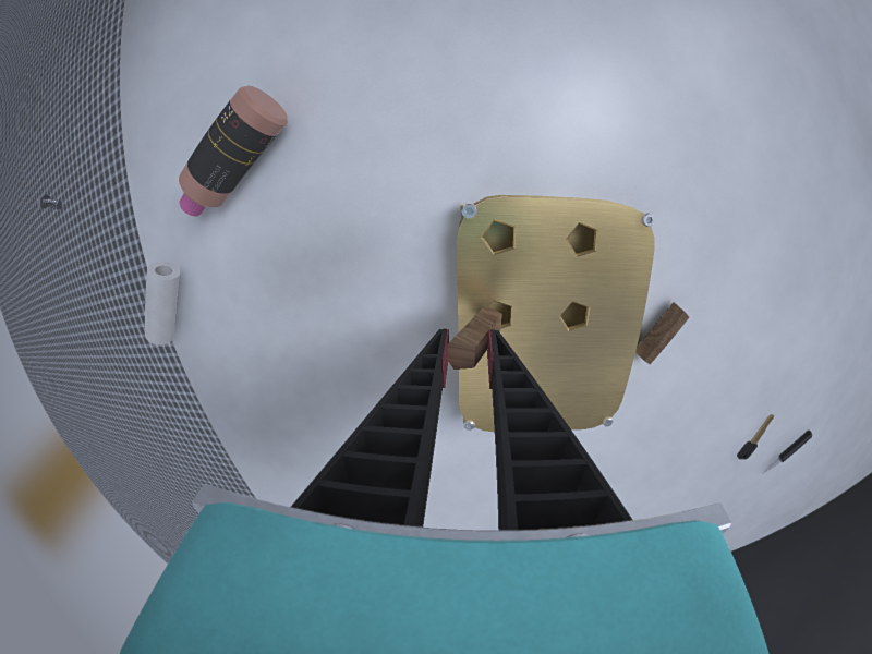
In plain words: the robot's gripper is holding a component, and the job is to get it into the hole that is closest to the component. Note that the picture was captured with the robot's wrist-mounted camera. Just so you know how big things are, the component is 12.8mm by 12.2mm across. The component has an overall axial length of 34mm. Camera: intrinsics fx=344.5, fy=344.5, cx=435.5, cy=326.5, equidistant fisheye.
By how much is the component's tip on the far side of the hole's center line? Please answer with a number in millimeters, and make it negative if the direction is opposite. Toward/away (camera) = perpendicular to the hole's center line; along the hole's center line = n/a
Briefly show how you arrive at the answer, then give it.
Tip at (489, 320), hole at (498, 316)
Gap along the axis ≈ 5.6 mm
Pushed straight in, it lands at (488, 315)
Its miss has a component of 2.4 px toward the camera
Scale that way ≈ 2.07 px/mm
Offset = 2.4 / 2.07 = 1.2 mm
Answer: -1.2
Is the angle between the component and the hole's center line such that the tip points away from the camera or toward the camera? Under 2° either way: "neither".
away
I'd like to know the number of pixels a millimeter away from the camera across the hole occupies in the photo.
2.1
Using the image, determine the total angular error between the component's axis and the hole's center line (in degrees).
20°
